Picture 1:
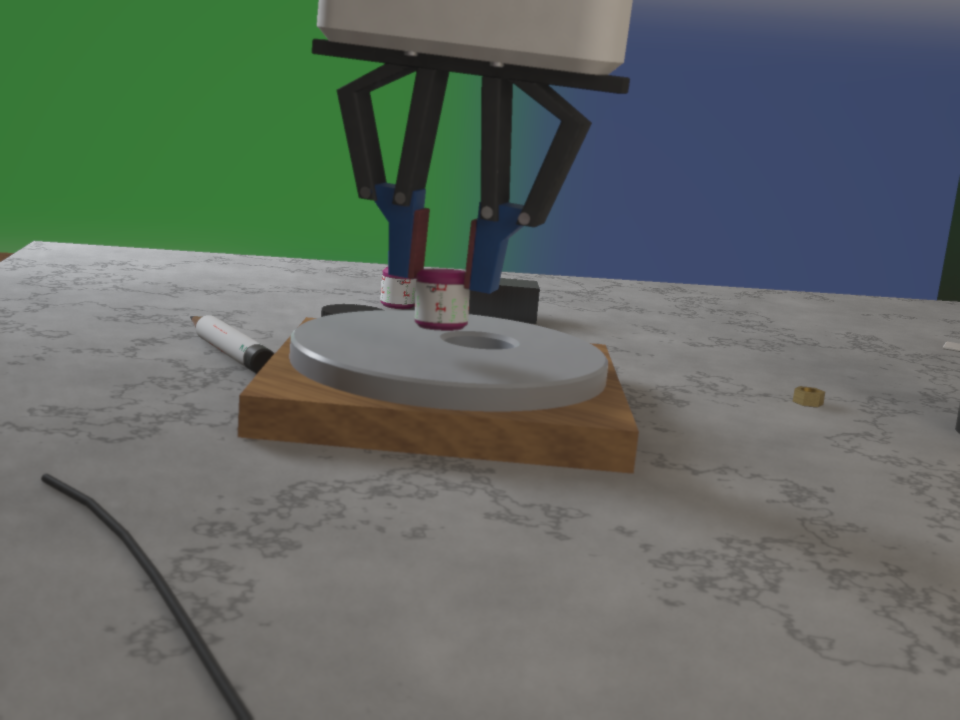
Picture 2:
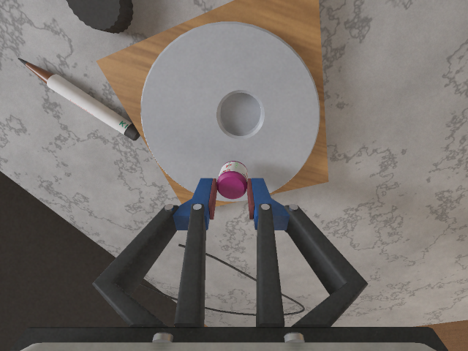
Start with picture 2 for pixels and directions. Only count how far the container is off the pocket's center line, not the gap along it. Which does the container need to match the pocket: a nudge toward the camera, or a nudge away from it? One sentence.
It needs a nudge toward the camera.
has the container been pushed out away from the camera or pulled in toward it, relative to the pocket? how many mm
pushed out away from the camera, 40.8 mm
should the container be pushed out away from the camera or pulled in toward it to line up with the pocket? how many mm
pulled in toward the camera, 40.8 mm
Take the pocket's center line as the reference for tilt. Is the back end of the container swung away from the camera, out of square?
No
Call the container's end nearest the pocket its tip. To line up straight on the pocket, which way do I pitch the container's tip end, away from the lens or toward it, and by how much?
Toward the lens, 3°
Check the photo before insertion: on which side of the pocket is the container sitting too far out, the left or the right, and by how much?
The left, 2.2 mm
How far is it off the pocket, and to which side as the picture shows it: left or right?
2.2 mm to the left
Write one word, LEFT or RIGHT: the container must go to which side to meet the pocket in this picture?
RIGHT
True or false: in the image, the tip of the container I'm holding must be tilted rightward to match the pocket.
False
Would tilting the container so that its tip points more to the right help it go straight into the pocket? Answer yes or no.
no
